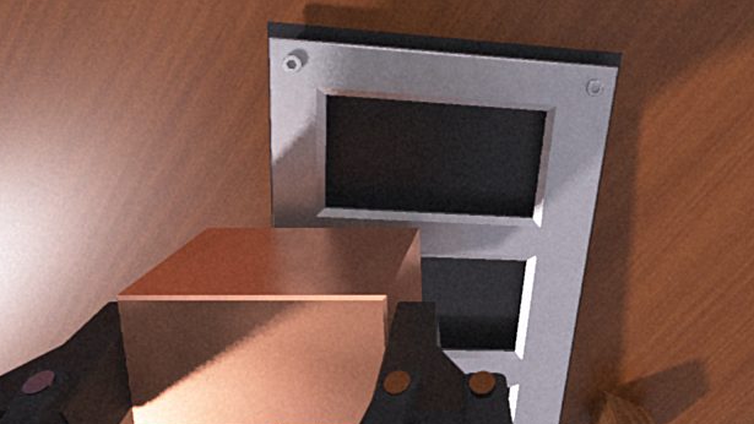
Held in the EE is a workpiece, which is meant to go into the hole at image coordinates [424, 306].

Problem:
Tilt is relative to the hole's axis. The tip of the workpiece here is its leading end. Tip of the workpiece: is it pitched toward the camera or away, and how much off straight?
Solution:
Away, 6°
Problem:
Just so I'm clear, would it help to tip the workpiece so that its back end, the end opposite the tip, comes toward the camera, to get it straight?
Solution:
No
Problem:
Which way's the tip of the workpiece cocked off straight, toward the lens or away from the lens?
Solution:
Away
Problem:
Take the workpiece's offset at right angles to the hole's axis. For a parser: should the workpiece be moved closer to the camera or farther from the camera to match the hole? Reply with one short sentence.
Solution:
It should be moved farther from the camera.
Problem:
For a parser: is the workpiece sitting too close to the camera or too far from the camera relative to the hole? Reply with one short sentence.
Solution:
It is too close to the camera.
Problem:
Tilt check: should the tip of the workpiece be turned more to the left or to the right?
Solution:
left
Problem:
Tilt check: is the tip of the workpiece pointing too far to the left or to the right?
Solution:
right
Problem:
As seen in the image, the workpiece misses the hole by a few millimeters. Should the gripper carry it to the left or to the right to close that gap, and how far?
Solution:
To the right, 28.8 mm
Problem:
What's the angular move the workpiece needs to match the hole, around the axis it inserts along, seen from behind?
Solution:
6 degrees clockwise
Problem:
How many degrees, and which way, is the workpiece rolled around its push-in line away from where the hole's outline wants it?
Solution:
6° counterclockwise.
